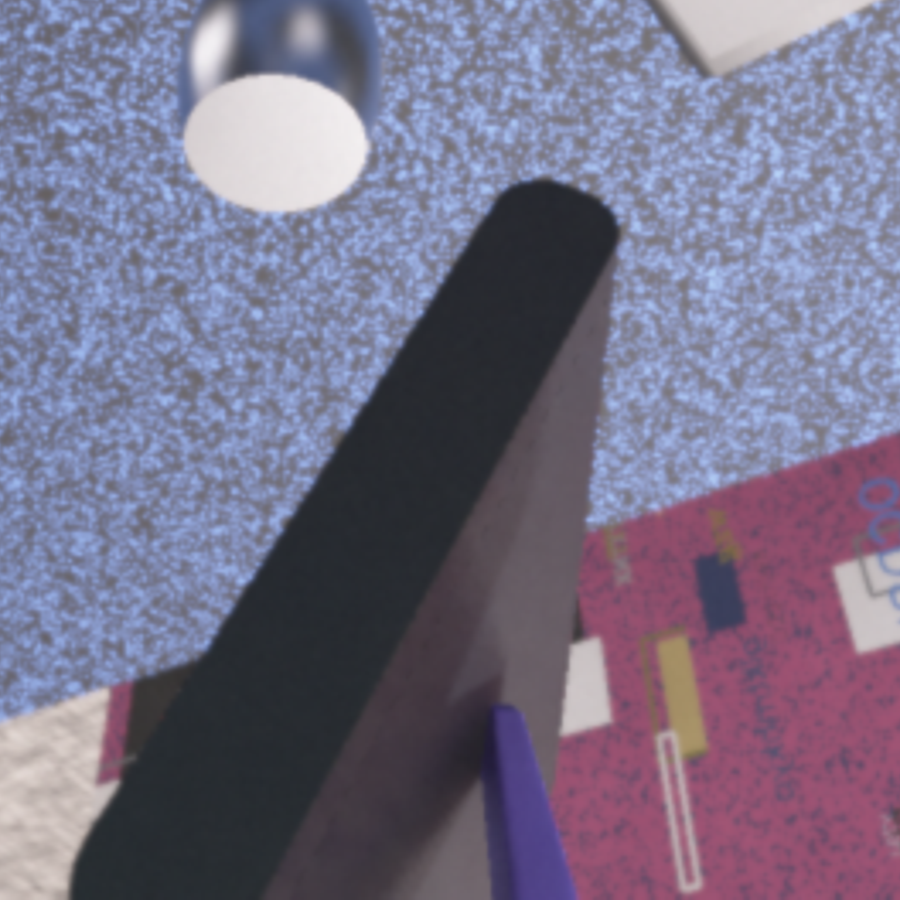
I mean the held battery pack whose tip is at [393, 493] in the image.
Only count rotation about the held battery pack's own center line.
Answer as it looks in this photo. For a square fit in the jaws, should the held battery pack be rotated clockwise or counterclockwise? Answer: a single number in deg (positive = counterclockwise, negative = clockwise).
31

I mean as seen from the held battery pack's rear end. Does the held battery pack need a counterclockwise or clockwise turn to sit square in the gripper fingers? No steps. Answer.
Clockwise

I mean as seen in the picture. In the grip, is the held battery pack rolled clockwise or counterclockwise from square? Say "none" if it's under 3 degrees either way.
Clockwise

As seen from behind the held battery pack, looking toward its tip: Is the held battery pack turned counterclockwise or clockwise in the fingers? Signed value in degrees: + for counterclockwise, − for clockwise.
31
